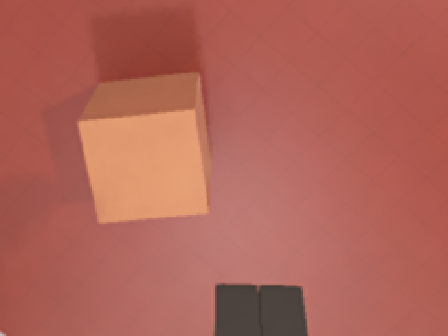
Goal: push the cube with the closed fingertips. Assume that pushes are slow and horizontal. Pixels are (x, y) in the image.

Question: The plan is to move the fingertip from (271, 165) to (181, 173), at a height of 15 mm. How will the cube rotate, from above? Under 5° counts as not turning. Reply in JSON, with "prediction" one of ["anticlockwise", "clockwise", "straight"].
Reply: {"prediction": "clockwise"}

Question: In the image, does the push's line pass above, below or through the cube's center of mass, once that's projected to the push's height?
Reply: Below it

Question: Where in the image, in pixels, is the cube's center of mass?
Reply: (151, 144)

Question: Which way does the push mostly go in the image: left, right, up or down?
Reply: left
